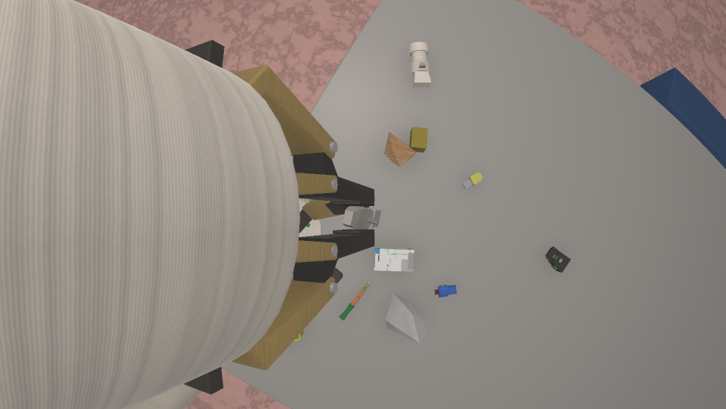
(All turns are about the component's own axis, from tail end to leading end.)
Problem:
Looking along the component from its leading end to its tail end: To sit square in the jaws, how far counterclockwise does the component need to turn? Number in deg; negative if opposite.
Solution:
-14
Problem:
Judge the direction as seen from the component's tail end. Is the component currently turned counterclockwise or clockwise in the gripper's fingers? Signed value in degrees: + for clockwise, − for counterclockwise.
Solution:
+14
